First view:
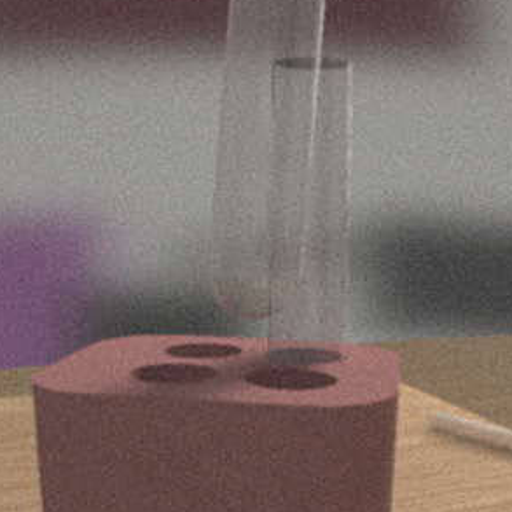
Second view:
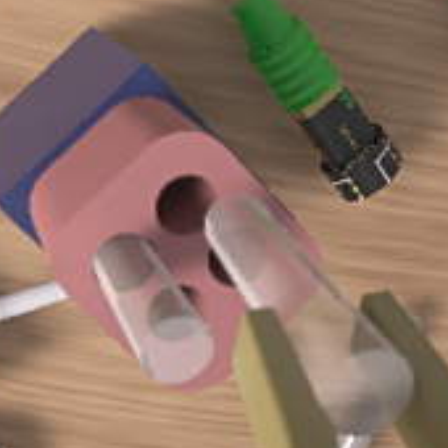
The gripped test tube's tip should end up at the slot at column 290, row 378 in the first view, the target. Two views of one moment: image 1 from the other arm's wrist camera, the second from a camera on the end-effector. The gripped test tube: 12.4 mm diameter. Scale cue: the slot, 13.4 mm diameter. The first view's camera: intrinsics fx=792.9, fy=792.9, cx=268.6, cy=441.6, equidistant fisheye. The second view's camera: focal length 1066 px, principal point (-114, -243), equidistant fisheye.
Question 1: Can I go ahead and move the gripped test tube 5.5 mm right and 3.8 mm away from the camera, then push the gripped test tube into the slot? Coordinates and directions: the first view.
Not yet. Swing the gripped test tube's rear end 4° left and 2° towards the camera, pivoting on its tip. Then make that move, and push it straight in.
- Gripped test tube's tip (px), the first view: (251, 317)
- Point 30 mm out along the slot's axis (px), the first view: (295, 164)
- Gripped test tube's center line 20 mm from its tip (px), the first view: (263, 168)
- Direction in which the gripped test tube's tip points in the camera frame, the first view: [-0.08, 0.96, 0.26]
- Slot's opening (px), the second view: (186, 205)
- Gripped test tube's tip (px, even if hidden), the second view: (230, 216)
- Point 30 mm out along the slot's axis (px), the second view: (226, 248)
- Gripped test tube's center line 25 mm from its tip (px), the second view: (259, 254)
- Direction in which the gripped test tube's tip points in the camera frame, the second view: [0.10, 0.15, 0.98]
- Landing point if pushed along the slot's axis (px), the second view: (217, 204)
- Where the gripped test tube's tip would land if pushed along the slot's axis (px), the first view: (250, 384)
